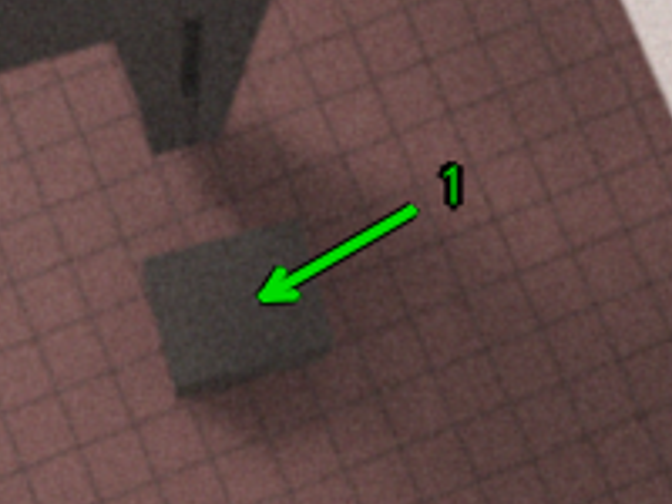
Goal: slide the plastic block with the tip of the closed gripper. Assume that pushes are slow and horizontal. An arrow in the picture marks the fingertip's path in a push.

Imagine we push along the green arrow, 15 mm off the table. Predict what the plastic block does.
It slides along with almost no turn.

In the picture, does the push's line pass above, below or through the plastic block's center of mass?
Through it

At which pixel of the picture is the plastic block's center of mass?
[236, 311]

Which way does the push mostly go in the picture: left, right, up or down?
left

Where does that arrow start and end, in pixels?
From [411, 210] to [264, 297]
